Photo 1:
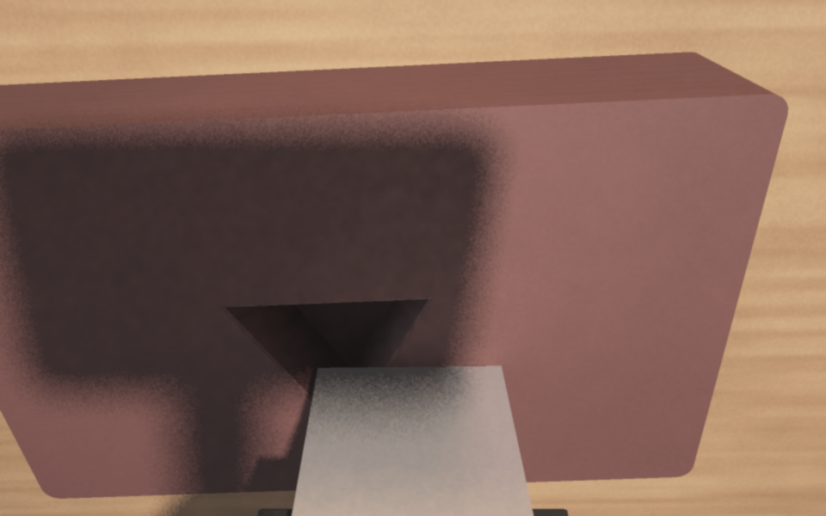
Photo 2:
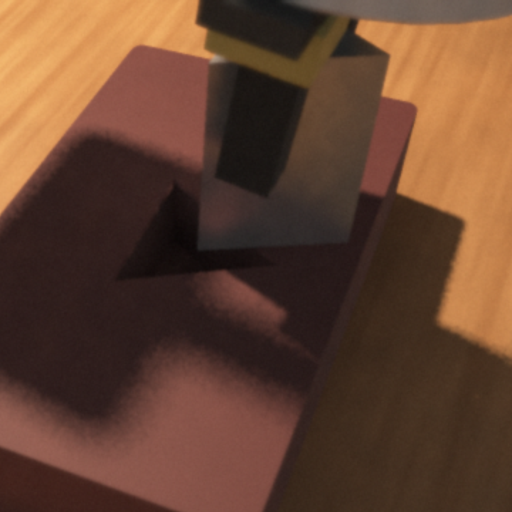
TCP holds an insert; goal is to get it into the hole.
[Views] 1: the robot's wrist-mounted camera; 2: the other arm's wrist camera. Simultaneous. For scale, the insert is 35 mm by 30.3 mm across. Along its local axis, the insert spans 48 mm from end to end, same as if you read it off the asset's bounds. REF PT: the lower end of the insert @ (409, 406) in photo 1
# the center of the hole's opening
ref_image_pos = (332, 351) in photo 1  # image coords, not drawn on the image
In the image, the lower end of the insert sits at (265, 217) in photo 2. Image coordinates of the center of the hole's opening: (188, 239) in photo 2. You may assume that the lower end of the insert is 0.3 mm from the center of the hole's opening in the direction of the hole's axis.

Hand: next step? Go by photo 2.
Roll the insert 3° counterclockwise, as seen from its back end. Shift the insert 17.7 mm left and 9.2 mm to the near side. Then guide it straight in.
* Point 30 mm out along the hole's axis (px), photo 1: (310, 481)
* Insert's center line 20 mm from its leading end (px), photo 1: (411, 489)
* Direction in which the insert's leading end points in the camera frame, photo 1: [-0.02, -0.51, 0.86]
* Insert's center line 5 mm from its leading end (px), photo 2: (267, 201)
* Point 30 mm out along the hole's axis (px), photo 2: (192, 132)
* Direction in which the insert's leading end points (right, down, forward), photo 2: [0.01, 0.66, 0.75]
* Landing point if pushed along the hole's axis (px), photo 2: (265, 218)
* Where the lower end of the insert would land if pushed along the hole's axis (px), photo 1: (409, 404)
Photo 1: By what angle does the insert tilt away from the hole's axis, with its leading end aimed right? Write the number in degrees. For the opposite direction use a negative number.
-1
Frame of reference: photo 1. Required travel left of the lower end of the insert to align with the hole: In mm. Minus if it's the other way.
15.7
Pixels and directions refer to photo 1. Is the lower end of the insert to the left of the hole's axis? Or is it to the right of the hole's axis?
Right
